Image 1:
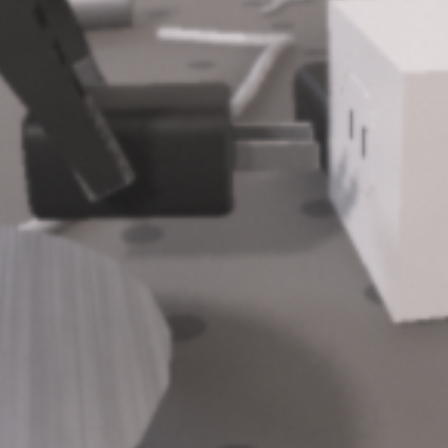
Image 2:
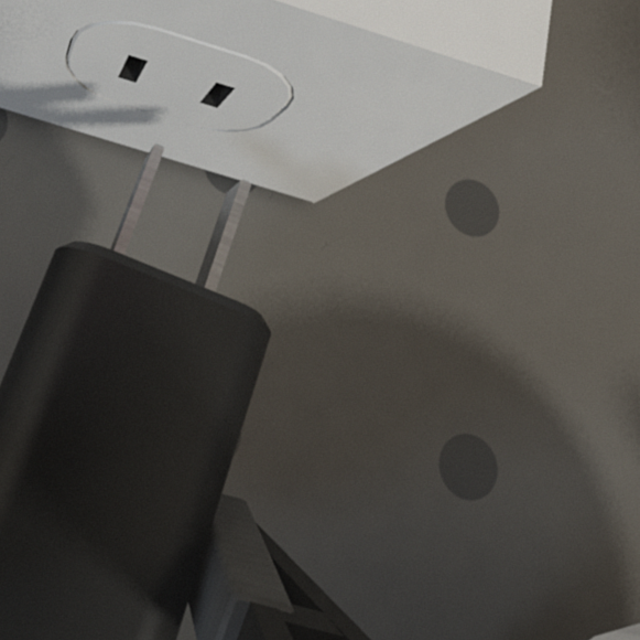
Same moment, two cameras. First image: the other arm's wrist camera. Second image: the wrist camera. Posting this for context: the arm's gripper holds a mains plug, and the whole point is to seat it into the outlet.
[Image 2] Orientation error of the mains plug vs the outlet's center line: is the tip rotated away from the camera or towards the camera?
away
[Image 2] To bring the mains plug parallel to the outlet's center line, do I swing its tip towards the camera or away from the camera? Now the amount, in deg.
towards, 2°
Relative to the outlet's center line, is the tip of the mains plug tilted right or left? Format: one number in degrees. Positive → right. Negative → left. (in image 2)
+6
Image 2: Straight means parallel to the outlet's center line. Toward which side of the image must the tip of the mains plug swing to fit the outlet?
Left
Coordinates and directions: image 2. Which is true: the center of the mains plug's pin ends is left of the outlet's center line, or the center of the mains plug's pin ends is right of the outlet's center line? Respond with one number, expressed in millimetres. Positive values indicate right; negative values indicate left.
+5.9
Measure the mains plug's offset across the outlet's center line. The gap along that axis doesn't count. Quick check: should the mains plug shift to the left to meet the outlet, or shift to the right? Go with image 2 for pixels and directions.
It should shift to the left.
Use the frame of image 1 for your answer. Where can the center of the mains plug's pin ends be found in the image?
(314, 146)
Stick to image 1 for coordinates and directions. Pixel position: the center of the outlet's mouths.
(357, 133)
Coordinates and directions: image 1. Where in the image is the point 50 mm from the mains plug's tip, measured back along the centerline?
(92, 151)
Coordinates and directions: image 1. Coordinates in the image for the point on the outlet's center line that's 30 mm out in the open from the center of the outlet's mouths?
(229, 143)
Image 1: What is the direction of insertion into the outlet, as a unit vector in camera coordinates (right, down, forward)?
[1.00, -0.09, 0.02]
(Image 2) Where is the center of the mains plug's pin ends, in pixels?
(197, 168)
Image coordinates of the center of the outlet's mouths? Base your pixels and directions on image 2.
(174, 82)
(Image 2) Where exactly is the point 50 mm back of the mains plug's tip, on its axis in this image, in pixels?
(67, 529)
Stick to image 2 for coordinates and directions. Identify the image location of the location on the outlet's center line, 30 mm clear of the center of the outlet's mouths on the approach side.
(124, 284)
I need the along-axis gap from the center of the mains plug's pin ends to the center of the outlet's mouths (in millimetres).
11.5 mm
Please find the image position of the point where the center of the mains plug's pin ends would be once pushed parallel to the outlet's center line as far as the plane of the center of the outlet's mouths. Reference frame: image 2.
(214, 95)
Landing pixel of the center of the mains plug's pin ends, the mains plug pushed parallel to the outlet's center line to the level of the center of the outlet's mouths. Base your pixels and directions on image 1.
(363, 142)
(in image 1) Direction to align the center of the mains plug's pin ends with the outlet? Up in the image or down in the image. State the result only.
up
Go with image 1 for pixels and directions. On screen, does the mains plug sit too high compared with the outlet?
No
